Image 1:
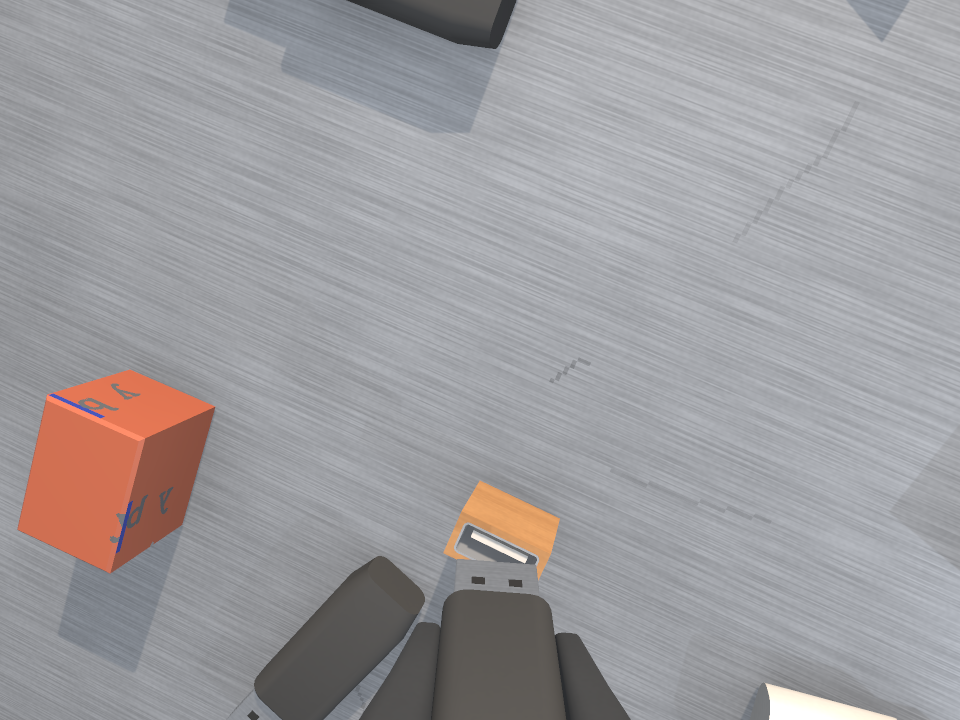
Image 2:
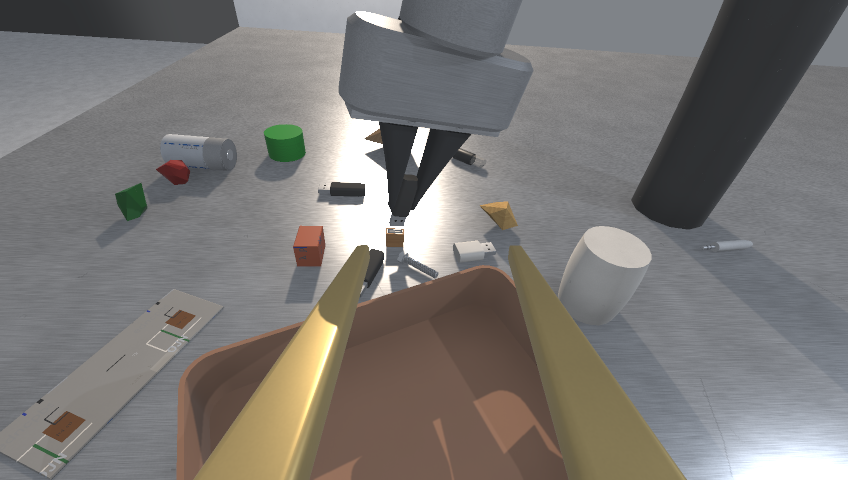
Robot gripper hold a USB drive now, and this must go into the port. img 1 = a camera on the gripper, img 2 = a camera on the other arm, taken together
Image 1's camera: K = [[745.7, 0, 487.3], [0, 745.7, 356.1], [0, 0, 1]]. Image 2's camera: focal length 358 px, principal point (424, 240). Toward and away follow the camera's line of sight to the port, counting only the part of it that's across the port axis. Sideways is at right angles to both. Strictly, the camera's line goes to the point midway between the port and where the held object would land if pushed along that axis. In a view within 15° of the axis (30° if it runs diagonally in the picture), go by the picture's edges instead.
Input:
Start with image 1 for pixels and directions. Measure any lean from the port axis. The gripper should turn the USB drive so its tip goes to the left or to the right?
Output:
So the tip goes to the right.

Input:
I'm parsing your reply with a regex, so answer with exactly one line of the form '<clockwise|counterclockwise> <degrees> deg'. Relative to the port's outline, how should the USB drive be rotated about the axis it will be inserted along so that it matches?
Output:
clockwise 17 deg

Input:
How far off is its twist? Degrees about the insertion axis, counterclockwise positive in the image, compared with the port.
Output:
+17

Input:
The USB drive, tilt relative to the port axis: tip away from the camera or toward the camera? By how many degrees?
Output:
0°

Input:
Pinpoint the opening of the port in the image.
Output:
(496, 553)

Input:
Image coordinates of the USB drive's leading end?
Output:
(495, 574)

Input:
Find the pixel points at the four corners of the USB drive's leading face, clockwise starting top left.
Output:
(456, 557), (536, 563), (533, 590), (454, 584)

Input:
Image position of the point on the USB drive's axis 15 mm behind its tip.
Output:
(496, 636)

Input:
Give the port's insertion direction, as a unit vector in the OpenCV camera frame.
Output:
[0.19, -0.18, 0.96]

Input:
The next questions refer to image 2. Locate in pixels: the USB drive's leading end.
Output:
(396, 224)

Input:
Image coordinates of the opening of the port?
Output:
(394, 231)

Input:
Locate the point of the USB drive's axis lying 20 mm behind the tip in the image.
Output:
(401, 205)

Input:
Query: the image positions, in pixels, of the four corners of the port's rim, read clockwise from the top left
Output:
(387, 229), (402, 229), (402, 233), (387, 232)

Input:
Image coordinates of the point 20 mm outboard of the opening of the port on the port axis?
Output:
(395, 211)

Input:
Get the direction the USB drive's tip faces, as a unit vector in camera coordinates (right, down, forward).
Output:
[-0.27, 0.74, 0.61]

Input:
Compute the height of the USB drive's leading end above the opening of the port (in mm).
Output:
6.8 mm

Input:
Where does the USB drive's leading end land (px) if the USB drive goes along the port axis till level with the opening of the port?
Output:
(396, 230)

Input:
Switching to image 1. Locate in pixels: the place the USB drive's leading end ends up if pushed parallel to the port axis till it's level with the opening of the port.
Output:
(503, 554)
